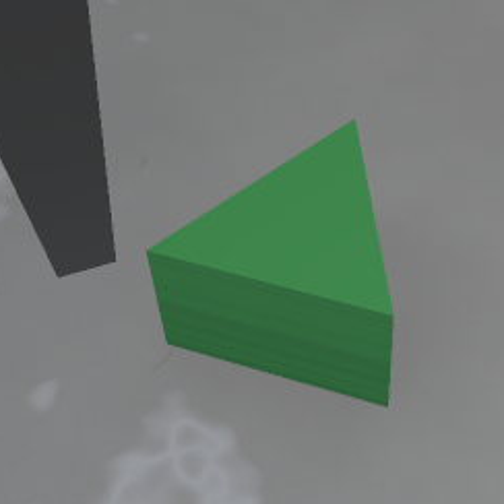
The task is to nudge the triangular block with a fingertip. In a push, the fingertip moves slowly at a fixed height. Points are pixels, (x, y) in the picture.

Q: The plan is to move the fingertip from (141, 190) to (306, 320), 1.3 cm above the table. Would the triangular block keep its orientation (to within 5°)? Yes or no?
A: No
